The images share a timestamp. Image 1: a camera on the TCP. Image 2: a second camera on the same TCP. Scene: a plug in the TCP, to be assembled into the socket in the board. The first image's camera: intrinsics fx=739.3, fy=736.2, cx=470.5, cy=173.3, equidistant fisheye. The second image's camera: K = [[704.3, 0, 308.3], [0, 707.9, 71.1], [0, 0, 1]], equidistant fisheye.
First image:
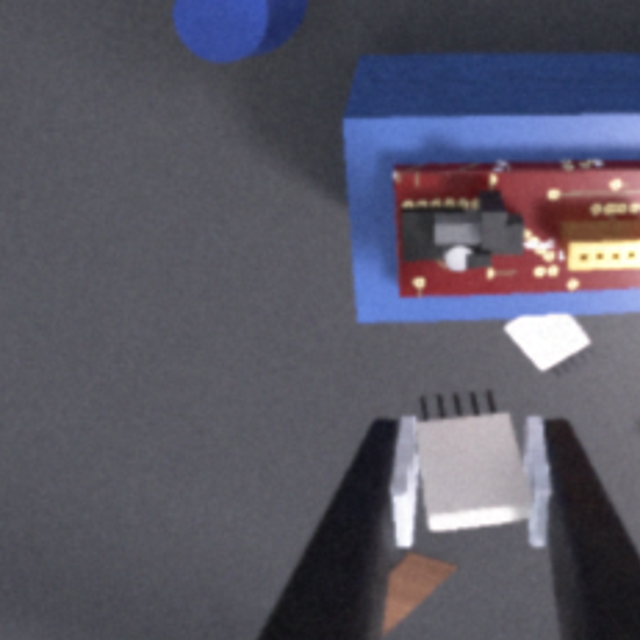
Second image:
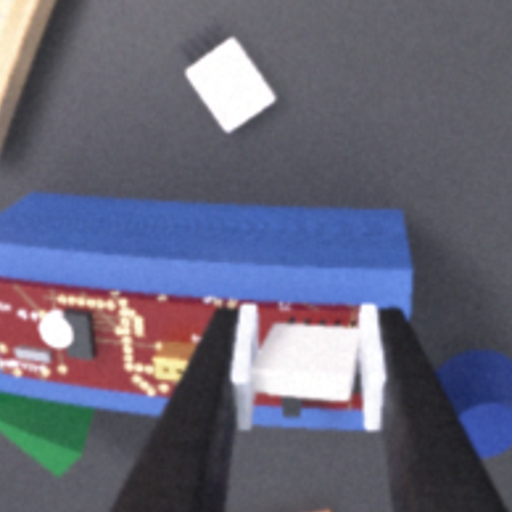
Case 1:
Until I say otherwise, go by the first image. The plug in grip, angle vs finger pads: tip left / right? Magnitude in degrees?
9 degrees left
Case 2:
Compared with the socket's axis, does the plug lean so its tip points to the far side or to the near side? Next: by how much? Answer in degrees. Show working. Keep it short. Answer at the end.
If it were straight, the plug would be seen about 42° from end-on
It's seen about 47° from end-on
Its rear end leans 47 - 42 = 5° to the far side, so its tip points to the near side
=> 5 degrees to the near side
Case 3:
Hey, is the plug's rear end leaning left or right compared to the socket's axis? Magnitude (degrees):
4 degrees right
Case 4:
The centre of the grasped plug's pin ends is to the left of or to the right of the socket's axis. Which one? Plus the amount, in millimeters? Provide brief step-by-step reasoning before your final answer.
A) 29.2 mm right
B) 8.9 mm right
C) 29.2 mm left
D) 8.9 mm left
Tip at (455, 394), socket at (616, 256)
Gap along the axis ≈ 9.9 mm
Pushed straight in, it lands at (452, 355)
Its miss has a component of 183.8 px left
Scale that way ≈ 6.29 px/mm
Offset = 183.8 / 6.29 = 29.2 mm
=> C
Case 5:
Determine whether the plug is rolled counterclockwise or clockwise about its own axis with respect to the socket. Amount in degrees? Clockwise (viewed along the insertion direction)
0 degrees
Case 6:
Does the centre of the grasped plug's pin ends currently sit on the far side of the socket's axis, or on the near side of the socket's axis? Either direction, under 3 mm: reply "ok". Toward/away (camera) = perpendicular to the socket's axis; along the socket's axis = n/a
Far side
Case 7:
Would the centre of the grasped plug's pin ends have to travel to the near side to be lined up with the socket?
Yes
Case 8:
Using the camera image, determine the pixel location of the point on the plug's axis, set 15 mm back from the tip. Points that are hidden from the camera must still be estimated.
(471, 469)
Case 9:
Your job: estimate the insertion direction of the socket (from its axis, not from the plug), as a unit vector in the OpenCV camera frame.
[-0.07, -0.41, 0.91]
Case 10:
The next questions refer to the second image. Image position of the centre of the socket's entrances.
(191, 372)
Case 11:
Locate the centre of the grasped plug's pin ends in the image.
(323, 321)
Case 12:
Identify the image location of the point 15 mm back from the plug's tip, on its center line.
(308, 359)
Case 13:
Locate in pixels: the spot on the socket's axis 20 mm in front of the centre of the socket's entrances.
(165, 431)
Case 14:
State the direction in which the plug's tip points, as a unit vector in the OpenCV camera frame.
[0.16, -0.04, 0.99]
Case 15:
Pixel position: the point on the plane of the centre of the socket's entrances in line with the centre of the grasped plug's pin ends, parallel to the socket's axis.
(325, 296)
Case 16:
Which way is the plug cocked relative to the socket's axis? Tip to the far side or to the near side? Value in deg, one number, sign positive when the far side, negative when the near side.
3
